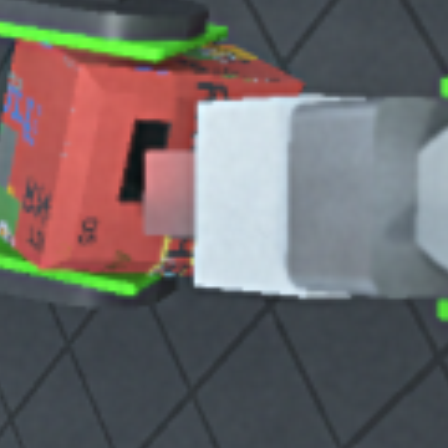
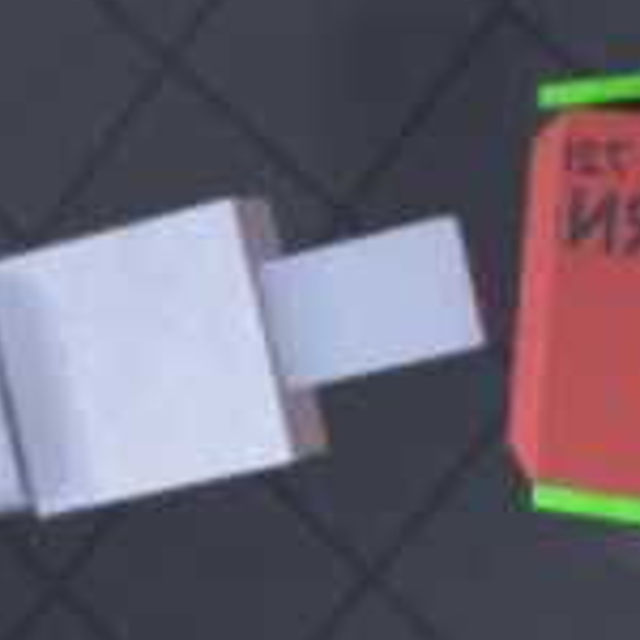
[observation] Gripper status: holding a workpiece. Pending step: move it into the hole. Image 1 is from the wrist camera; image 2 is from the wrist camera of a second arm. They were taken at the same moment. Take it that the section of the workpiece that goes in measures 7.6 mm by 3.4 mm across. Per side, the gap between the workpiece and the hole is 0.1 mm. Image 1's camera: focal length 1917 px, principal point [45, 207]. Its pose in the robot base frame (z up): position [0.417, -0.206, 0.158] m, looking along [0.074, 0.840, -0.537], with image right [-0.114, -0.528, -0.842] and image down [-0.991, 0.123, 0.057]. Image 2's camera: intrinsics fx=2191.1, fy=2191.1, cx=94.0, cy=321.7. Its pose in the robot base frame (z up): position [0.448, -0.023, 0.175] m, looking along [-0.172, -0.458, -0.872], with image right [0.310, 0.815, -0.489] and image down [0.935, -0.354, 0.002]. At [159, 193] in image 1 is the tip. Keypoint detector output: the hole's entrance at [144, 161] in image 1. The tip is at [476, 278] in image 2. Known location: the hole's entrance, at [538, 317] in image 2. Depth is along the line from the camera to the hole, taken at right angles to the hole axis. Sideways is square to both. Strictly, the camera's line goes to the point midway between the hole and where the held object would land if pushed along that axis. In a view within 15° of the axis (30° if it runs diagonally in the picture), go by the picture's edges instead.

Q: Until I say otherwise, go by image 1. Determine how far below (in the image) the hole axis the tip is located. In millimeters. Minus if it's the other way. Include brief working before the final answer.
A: Tip at [159, 193], hole at [144, 161]
Gap along the axis ≈ 3.8 mm
Pushed straight in, it lands at [141, 180]
Its miss has a component of 17.2 px down in the image
Scale that way ≈ 10.61 px/mm
Offset = 17.2 / 10.61 = 1.6 mm
Answer: 1.6
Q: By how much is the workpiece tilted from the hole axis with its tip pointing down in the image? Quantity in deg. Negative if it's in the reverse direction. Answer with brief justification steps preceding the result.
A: Tip at [159, 193]
30 mm back along its center line: [351, 196]
If it were straight, that would be at [333, 317]
The difference has a component of 109.3 px up in the image
At about 12.66 px/mm, that's 109.3 / 12.66 = 8.6 mm
Its back end leans asin(8.6 / 30) = 17° that way, so its tip points down in the image
Answer: 17
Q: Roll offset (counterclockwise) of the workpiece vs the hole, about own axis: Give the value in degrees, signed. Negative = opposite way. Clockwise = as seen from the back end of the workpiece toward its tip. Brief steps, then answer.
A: Across its tip, its midline runs from [159, 234] to [160, 152]
Matched to the hole, that would run from [158, 234] to [161, 152]
So it's rolled about 2° counterclockwise
Answer: 2
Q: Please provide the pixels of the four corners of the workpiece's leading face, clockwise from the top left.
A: [144, 152], [176, 152], [175, 234], [143, 234]
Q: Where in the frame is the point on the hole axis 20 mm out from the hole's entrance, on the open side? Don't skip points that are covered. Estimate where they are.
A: [251, 235]
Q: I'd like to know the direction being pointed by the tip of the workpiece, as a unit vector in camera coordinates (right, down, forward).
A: [-0.45, -0.01, 0.89]
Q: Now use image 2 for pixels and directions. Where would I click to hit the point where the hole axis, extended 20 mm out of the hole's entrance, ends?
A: [208, 285]
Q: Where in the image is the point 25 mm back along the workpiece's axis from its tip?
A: [90, 373]
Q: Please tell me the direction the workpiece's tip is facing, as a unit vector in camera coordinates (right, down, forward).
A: [0.89, -0.23, -0.39]
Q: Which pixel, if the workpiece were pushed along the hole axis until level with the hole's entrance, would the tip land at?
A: [541, 284]
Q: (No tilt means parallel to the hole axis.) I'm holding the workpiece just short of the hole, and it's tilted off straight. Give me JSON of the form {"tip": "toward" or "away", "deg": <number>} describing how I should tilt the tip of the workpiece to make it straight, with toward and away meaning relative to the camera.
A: {"tip": "away", "deg": 2}
